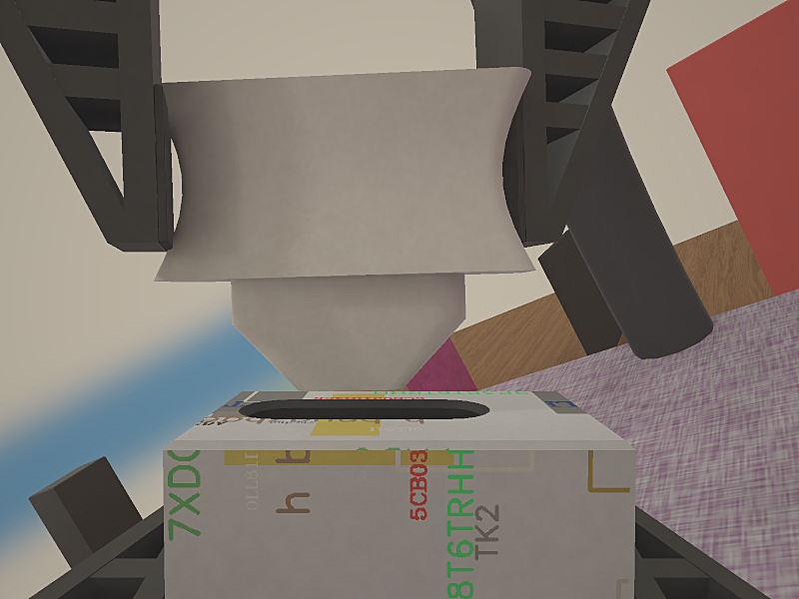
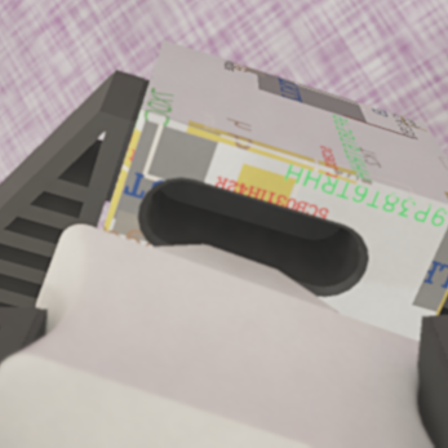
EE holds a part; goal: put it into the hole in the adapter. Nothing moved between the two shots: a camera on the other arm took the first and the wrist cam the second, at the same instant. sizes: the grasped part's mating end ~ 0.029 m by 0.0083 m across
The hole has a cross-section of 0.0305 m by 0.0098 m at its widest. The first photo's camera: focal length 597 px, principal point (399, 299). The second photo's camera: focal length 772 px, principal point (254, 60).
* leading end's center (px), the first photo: (350, 388)
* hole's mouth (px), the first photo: (364, 408)
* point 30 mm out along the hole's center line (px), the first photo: (364, 176)
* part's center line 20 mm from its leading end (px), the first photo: (346, 227)
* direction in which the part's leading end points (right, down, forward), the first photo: [0.03, 1.00, 0.02]
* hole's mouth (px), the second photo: (255, 239)
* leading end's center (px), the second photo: (236, 269)
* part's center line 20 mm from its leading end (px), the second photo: (234, 368)
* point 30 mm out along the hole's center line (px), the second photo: (264, 395)
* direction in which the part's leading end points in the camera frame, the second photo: [-0.01, -0.27, 0.96]
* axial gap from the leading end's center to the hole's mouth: 3 mm
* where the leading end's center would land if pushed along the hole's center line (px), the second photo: (236, 256)
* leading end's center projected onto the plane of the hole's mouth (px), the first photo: (350, 414)
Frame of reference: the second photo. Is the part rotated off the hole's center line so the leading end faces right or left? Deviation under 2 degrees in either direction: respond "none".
none
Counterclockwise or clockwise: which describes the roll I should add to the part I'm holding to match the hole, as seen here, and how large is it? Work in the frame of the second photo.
Counterclockwise, 3°.
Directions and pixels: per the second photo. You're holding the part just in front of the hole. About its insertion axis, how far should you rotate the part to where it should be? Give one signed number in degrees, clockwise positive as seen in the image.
-3°
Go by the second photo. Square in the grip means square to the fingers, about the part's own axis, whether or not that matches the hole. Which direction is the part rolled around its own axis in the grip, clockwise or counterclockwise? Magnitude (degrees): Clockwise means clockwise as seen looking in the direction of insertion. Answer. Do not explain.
20 degrees clockwise
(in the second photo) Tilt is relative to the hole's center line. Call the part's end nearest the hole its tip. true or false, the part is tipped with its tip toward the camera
false
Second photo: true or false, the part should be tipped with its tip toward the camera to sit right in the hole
true
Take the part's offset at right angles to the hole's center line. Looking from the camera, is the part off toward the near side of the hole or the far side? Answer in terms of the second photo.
Far side
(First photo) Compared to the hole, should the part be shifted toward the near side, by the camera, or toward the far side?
Toward the far side, 3 mm.
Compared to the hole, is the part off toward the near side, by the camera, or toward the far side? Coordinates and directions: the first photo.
Toward the near side, 3 mm.
